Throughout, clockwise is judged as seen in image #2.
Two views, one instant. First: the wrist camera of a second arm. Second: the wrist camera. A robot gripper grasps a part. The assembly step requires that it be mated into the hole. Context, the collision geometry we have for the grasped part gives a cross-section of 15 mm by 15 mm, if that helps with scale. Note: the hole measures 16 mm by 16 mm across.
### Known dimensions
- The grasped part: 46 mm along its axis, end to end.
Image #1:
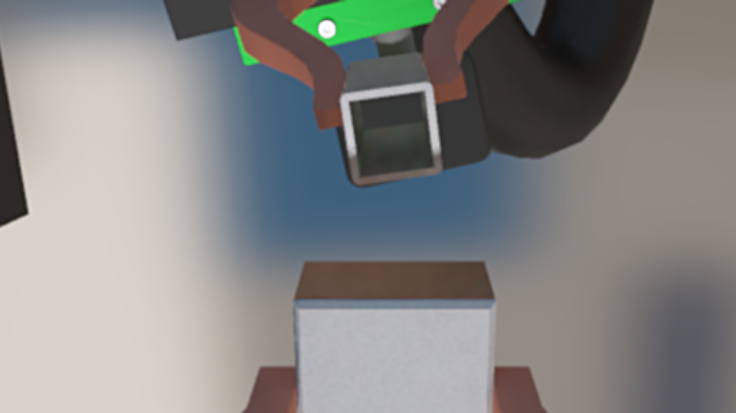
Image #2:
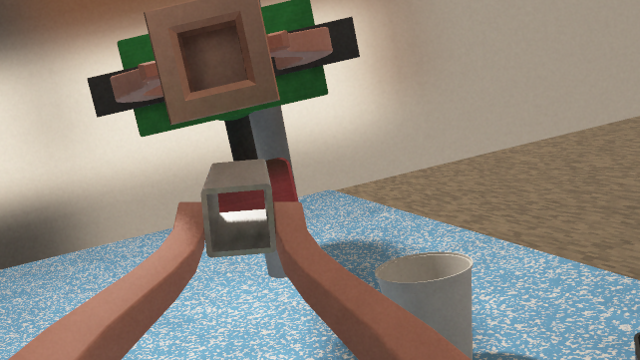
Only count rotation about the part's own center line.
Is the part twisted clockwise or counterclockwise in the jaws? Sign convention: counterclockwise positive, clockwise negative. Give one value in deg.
5
